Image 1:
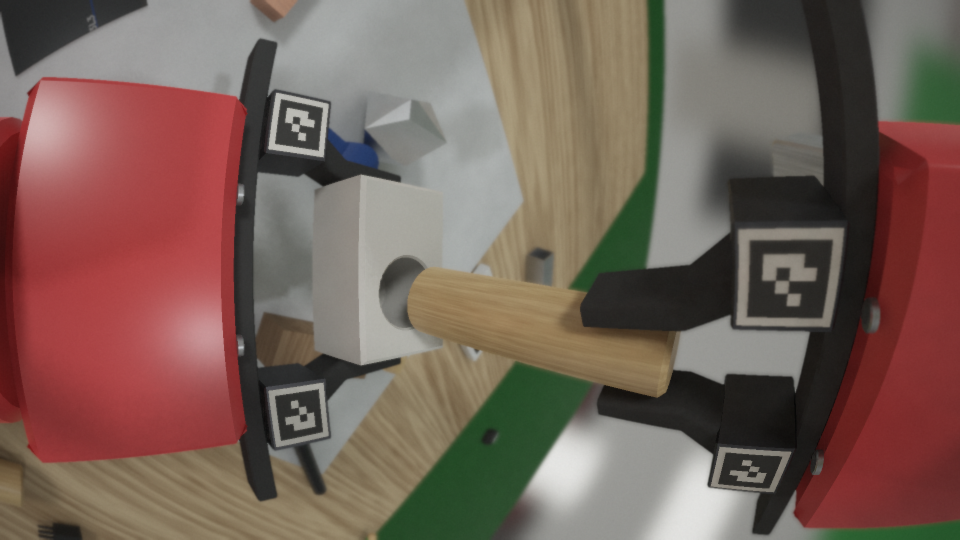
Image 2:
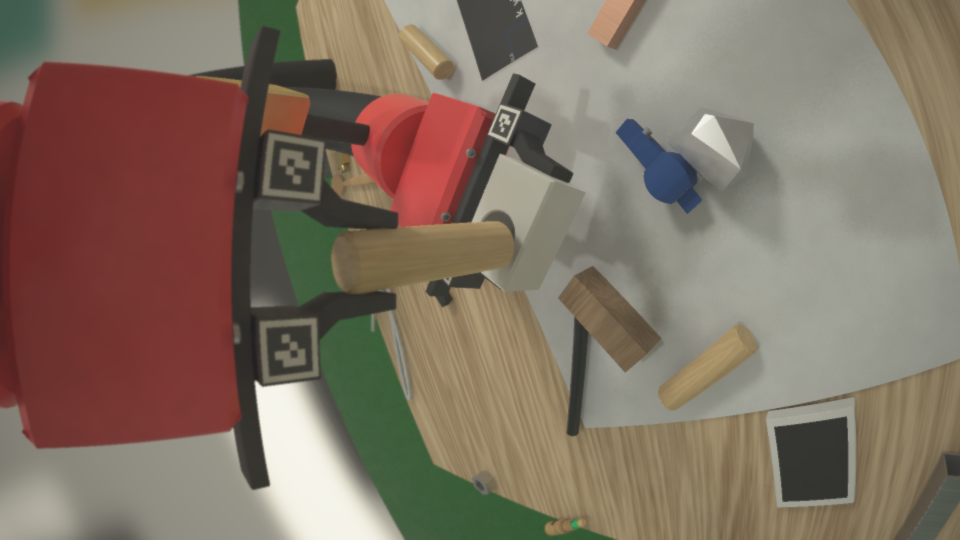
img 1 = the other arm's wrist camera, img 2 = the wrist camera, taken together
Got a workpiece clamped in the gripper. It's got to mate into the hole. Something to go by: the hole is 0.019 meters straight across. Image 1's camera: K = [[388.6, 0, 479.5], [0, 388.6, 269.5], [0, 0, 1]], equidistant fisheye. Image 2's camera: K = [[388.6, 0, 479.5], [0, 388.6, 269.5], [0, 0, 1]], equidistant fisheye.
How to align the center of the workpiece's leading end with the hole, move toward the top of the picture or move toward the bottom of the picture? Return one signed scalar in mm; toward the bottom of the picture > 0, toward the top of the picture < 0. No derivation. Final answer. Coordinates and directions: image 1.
-1

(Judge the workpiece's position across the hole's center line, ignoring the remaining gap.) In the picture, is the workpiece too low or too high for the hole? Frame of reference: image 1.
It's too low in the picture.

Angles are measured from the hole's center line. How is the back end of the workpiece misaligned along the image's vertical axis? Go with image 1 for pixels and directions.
Tilted down

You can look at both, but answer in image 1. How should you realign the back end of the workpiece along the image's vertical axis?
Tilt it up

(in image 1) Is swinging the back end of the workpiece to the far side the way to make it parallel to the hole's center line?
no

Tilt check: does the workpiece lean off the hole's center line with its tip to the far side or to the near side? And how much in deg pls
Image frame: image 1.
2.5 degrees to the near side

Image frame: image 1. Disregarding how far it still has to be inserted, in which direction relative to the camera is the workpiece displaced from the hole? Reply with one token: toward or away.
away

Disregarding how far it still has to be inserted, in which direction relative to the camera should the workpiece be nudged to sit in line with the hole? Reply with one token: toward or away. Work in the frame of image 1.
toward

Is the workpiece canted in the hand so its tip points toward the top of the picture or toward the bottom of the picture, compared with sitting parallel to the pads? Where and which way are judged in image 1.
up
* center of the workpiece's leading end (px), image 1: (428, 299)
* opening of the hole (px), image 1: (408, 292)
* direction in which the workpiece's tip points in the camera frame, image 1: [-0.81, -0.13, 0.57]
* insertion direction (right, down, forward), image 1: [-0.80, 0.00, 0.60]
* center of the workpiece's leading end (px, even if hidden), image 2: (498, 244)
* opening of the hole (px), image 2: (495, 234)
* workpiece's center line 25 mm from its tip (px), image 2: (448, 250)
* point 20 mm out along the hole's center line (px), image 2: (458, 230)
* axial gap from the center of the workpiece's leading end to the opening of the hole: 2 mm
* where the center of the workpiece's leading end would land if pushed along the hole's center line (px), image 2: (502, 245)
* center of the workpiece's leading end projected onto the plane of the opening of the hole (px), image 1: (422, 298)
